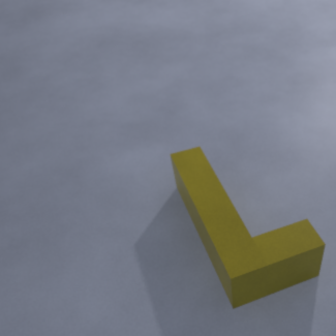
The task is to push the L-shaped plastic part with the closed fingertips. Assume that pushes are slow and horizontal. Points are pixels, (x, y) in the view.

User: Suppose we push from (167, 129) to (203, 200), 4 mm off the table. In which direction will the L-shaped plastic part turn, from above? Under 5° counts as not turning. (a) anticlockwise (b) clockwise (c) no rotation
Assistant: c
